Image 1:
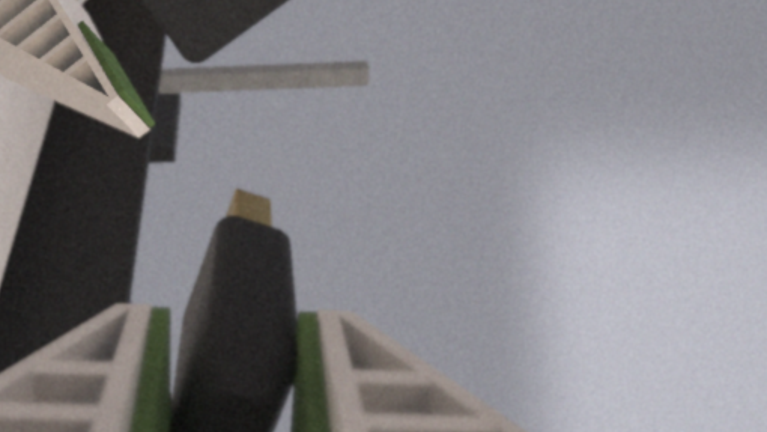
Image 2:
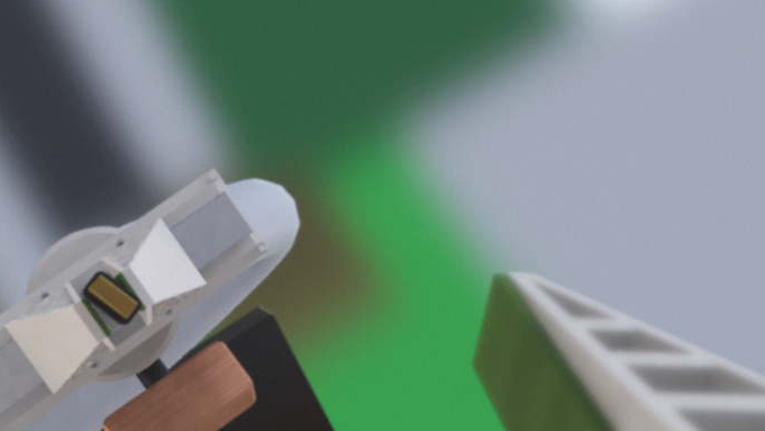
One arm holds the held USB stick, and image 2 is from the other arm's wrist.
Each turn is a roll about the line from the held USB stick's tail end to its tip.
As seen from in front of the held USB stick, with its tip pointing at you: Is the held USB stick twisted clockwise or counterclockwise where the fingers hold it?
counterclockwise

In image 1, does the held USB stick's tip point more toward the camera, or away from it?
away
